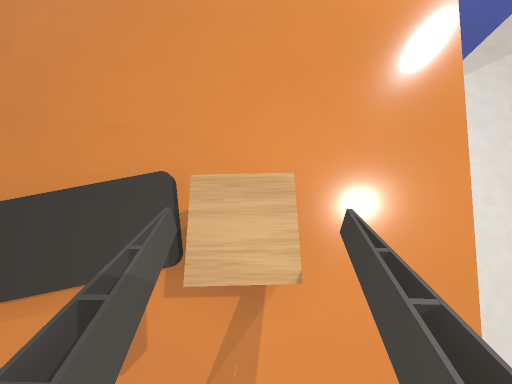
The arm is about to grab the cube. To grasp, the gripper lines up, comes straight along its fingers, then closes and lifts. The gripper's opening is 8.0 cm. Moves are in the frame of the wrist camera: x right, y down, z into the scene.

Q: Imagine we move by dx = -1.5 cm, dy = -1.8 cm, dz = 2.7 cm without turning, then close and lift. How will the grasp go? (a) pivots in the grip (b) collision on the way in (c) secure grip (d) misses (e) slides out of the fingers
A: c

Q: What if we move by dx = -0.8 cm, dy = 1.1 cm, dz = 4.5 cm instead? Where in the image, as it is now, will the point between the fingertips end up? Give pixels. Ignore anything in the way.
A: (246, 227)

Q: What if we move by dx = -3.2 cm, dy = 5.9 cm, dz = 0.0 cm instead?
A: (191, 345)

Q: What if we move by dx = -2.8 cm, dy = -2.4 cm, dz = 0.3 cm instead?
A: (201, 171)

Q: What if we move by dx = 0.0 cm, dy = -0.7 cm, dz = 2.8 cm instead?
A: (257, 203)
